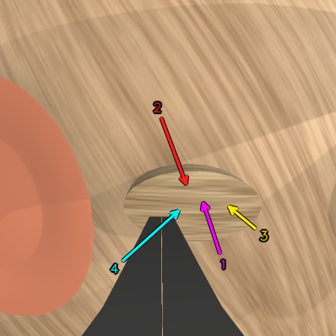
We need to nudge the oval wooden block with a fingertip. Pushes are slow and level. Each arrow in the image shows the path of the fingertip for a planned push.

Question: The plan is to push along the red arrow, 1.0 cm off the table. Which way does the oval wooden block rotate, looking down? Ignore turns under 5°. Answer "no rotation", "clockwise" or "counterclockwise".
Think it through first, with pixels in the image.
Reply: The push goes from (161, 118) to (185, 183).
In the image, it goes mostly down.
The center of mass is at (192, 200).
The push's line passes through the center of mass.
Pushing down, through the center of mass, slides it with almost no turn.
Answer: no rotation
